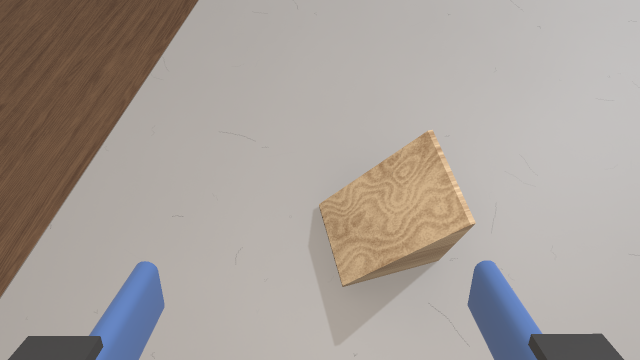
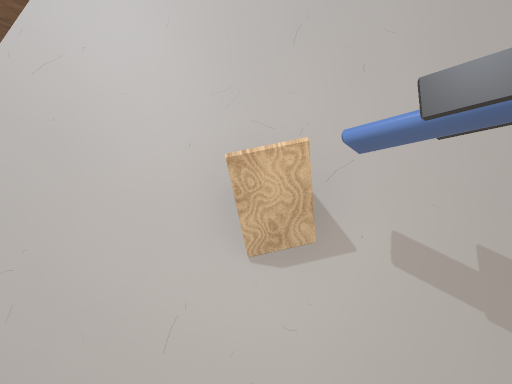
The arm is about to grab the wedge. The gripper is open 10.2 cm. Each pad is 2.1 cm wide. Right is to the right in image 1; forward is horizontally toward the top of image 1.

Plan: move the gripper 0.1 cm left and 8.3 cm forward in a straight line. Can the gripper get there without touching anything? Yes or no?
No
